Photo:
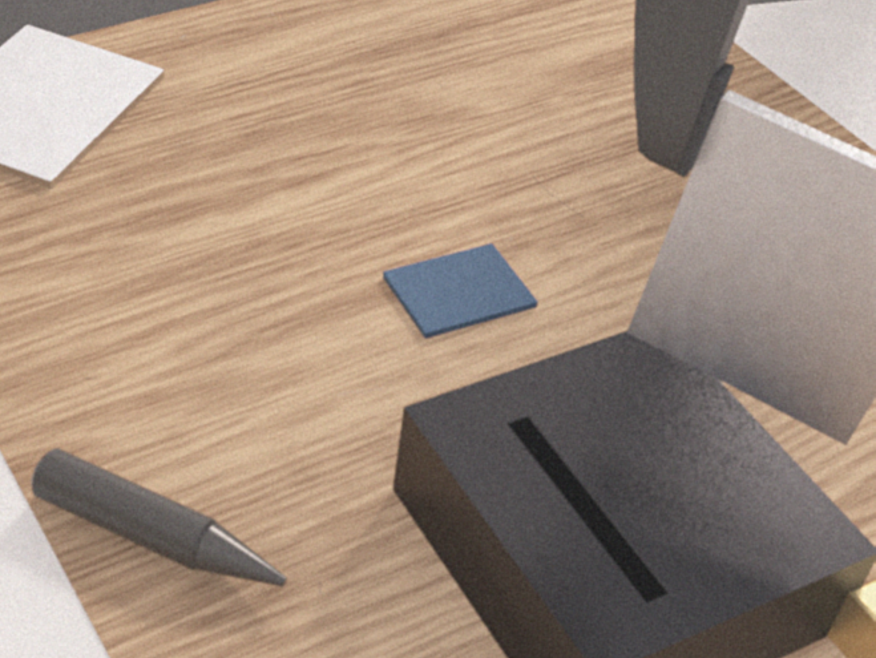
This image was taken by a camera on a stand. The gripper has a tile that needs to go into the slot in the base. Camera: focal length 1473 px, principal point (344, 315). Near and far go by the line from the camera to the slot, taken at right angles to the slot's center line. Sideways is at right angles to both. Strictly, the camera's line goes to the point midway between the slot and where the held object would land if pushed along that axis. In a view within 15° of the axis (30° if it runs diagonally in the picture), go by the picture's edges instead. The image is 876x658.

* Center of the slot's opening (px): (583, 503)
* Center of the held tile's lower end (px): (736, 383)
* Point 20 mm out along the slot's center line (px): (602, 435)
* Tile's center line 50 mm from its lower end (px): (831, 195)
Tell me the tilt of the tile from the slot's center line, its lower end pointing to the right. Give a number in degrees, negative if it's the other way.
-5
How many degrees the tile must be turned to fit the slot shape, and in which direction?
31° clockwise
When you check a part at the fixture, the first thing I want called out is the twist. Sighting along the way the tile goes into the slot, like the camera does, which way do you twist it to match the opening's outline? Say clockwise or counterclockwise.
clockwise
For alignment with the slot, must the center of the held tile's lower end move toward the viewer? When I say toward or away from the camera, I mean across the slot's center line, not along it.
Yes
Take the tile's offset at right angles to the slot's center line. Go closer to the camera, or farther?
Closer.
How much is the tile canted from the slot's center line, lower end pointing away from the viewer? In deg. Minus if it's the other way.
+1
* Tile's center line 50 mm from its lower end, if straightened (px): (807, 184)
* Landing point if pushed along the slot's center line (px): (713, 448)
